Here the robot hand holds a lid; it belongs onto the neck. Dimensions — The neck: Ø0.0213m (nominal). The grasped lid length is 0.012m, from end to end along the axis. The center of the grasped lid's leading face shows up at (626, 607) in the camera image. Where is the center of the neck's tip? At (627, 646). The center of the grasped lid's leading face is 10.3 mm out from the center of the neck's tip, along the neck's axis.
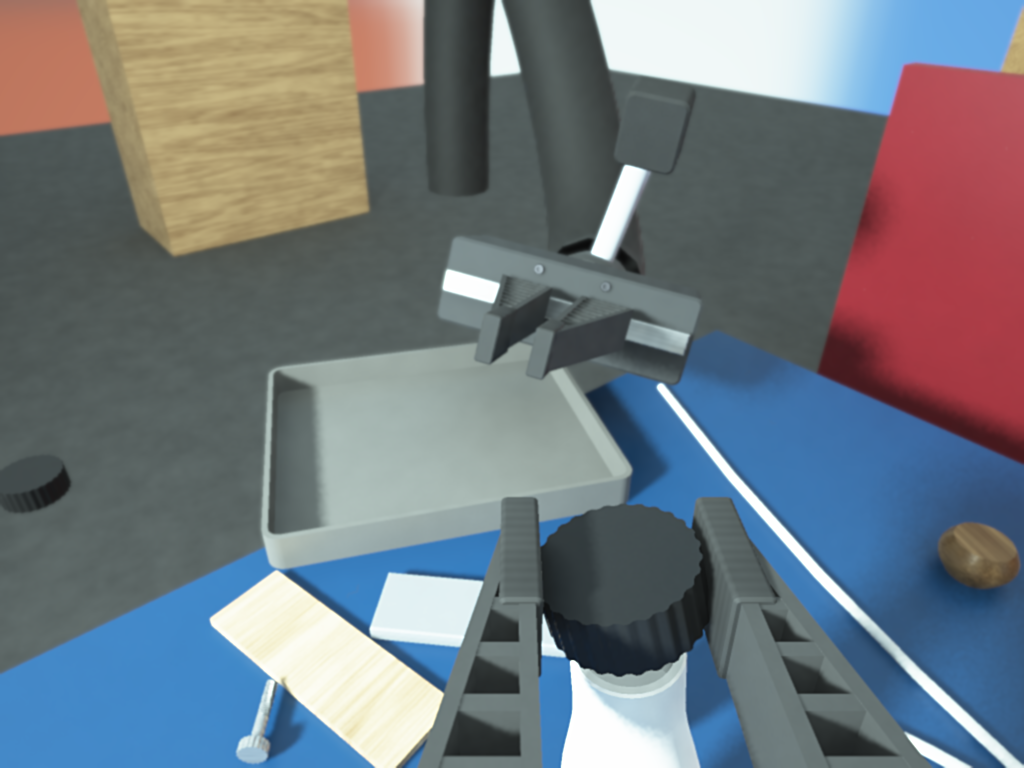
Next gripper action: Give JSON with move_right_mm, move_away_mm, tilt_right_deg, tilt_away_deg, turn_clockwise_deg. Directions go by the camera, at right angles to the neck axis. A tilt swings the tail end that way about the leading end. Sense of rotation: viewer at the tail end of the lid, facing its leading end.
{"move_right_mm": -0.1, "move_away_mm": 0.3, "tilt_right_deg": 9, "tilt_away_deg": 1, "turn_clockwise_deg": 0}
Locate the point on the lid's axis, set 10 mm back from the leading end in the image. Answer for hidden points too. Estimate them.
(616, 565)
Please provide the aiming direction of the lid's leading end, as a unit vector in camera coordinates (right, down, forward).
[0.25, 0.86, 0.45]
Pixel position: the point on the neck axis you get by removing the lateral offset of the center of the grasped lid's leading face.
(626, 605)
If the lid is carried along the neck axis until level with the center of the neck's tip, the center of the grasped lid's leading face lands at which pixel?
(627, 647)
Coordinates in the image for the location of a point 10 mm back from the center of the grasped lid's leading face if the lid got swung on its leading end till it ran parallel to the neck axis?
(625, 564)
